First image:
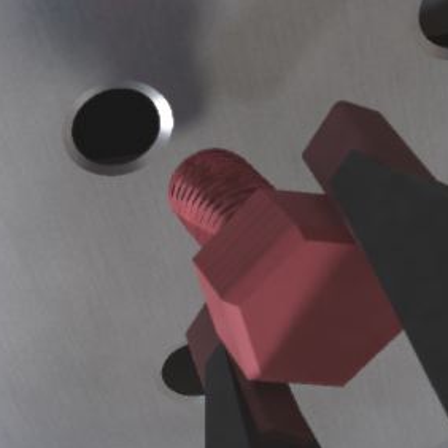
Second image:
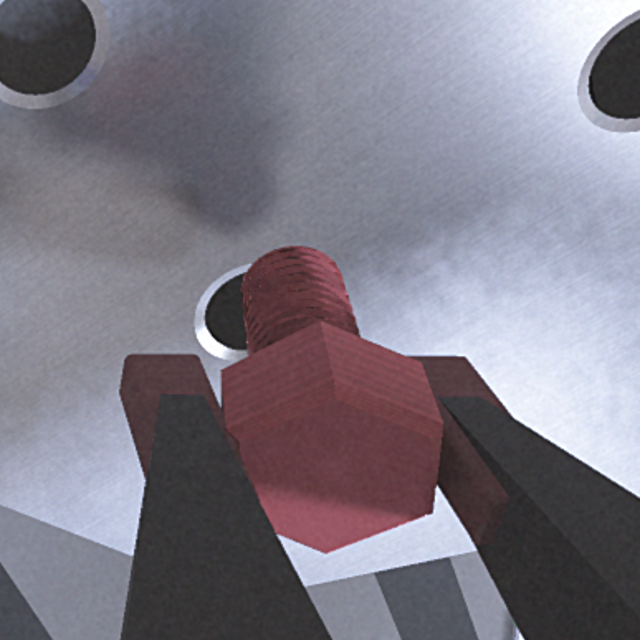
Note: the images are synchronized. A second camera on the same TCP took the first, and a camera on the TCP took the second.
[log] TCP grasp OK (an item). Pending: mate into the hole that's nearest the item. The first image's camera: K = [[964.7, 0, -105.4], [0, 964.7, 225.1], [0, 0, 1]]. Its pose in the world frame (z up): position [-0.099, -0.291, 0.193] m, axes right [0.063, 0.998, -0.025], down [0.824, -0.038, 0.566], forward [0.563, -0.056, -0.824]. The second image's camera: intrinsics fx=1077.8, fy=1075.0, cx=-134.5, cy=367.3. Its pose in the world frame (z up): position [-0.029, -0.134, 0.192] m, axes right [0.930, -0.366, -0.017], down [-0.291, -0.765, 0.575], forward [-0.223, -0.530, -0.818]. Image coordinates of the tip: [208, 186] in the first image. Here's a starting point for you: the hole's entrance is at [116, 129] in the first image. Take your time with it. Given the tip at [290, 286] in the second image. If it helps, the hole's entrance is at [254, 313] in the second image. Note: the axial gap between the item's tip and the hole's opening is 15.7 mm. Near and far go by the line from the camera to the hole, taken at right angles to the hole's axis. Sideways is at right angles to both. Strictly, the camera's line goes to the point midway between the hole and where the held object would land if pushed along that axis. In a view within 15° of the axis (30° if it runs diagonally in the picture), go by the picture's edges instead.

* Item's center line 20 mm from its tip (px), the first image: [248, 230]
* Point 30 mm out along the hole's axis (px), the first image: [145, 213]
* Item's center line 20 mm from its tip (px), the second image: [305, 353]
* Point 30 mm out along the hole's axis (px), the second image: [306, 413]
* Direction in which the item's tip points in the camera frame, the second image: [0.21, -0.56, 0.80]
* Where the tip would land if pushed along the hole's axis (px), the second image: [263, 240]
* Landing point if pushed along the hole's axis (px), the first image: [189, 144]
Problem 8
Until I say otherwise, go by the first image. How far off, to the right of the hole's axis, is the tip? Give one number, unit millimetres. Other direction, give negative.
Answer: 11.9
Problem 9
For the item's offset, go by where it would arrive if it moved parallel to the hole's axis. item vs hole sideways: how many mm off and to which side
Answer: 11.9 mm, right
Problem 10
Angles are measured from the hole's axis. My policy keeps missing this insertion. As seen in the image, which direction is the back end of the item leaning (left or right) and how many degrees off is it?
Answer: Right, 8 degrees
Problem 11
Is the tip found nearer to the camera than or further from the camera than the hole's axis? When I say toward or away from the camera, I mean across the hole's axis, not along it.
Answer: Further
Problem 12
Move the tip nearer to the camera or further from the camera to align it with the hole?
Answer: Nearer
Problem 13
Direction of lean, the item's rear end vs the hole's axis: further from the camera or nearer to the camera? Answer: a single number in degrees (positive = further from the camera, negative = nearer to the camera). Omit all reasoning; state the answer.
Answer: -8
